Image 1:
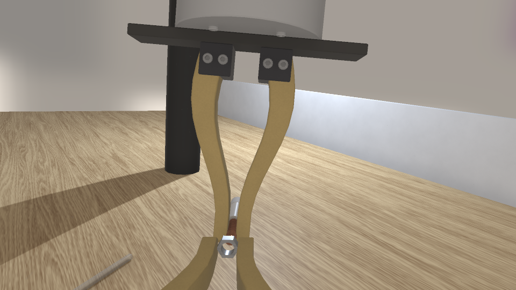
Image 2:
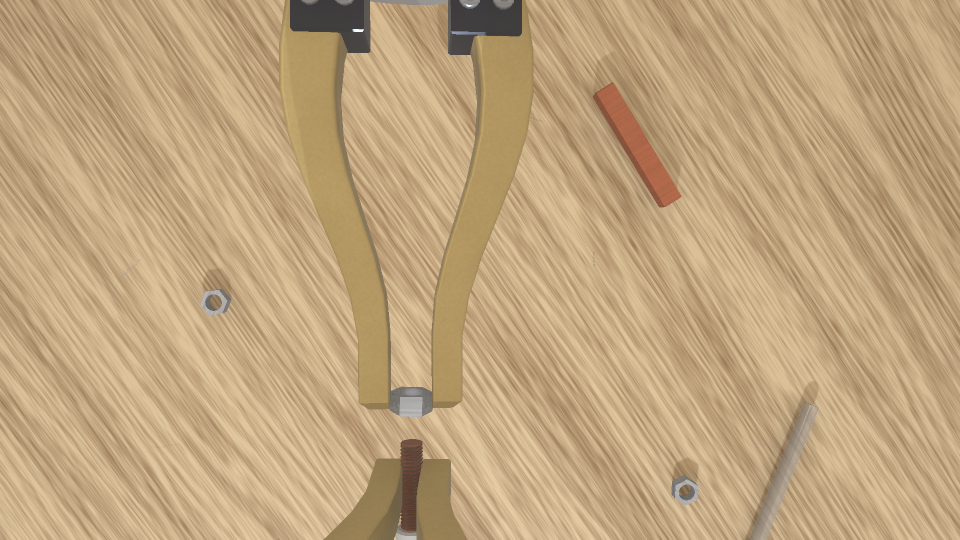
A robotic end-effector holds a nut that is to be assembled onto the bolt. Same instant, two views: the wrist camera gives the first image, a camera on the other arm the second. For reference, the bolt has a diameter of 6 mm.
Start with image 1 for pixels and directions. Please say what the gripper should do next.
Tilt the nut's tail end 3.0° to the right and 2.1° further from the camera, pivoting on its leading end. Shift the nut 0.0024 m further from the camera. Then push it straight on.

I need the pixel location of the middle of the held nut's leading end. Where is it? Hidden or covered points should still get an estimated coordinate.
[228, 244]

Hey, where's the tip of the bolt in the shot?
[230, 240]

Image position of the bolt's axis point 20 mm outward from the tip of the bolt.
[226, 260]

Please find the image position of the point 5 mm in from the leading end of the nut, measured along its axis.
[227, 248]

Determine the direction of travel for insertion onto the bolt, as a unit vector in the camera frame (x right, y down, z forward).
[0.01, -0.21, 0.98]

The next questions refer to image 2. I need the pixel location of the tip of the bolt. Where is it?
[411, 442]

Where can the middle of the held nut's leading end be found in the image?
[410, 411]

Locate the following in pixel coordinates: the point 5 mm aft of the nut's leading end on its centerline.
[411, 392]

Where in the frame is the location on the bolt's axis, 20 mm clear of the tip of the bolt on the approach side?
[410, 365]

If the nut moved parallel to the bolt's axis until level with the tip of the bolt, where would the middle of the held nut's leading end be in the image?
[411, 444]

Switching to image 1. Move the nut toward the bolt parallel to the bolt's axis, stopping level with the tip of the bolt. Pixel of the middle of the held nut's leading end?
[230, 236]
